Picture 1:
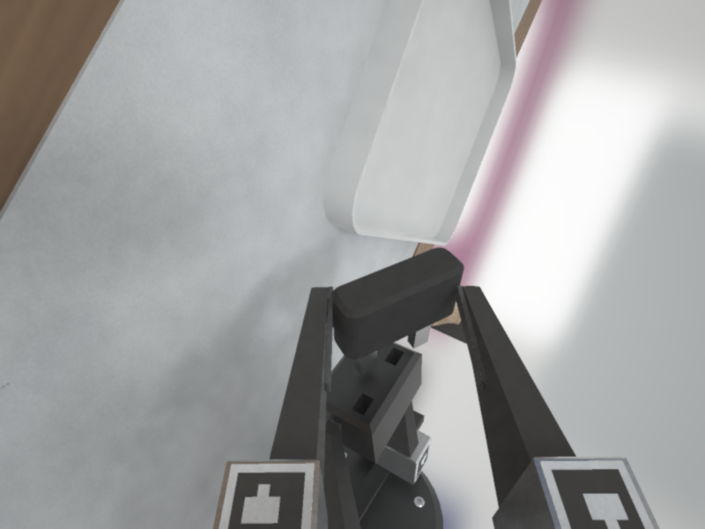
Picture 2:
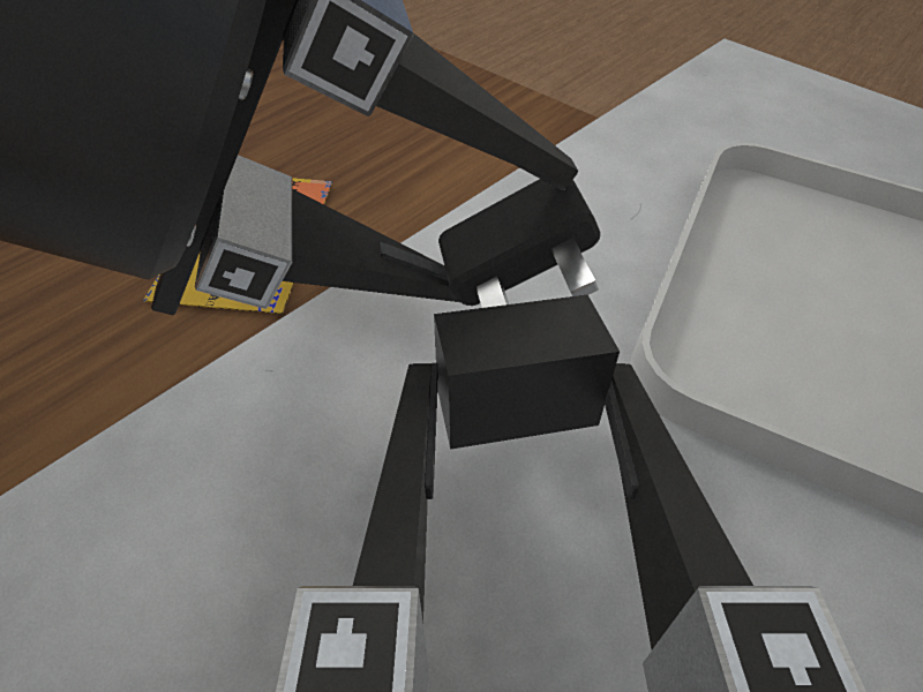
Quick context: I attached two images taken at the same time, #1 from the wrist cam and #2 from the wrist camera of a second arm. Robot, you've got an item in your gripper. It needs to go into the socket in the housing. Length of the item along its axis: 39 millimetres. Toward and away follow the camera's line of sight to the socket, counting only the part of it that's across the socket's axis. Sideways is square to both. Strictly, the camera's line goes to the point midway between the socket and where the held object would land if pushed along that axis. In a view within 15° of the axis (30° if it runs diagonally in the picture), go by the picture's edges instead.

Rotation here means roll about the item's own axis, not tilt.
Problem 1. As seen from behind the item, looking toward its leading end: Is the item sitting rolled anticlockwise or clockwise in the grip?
Anticlockwise
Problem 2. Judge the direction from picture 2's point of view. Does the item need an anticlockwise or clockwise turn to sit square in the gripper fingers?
Anticlockwise
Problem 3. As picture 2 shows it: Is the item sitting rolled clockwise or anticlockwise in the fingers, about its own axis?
Clockwise
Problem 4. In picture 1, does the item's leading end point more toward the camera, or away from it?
Away
